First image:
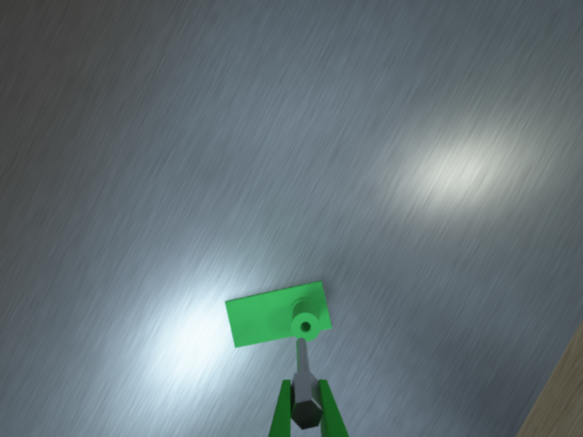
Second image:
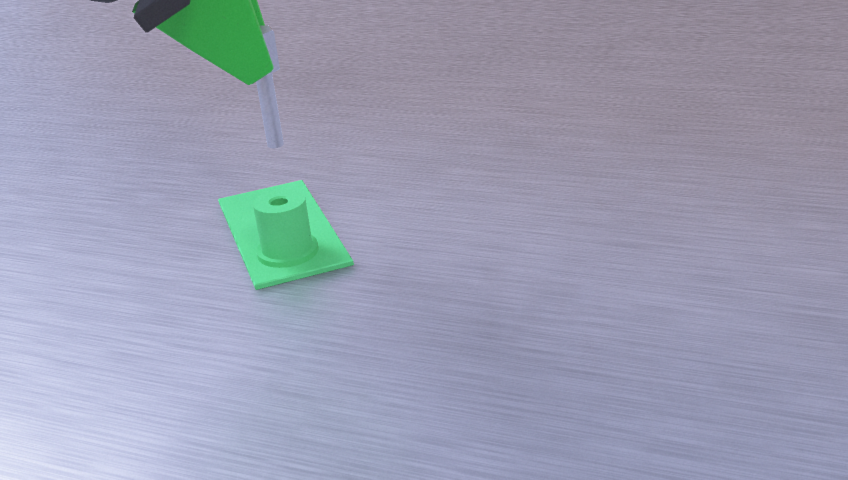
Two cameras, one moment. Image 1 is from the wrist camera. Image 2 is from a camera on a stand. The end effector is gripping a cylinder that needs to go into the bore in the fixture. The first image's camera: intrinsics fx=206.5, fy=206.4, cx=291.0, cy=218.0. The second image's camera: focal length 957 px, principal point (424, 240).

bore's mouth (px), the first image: (305, 327)
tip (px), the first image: (301, 342)
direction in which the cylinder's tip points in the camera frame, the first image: [0.00, 0.00, 1.00]
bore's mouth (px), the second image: (279, 200)
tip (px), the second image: (275, 144)
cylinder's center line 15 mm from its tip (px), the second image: (269, 107)
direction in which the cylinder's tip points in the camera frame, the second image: [0.07, 0.85, 0.52]
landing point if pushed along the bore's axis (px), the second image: (284, 196)
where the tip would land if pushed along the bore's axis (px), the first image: (301, 324)

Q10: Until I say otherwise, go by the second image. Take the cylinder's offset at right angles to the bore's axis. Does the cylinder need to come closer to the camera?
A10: Yes.
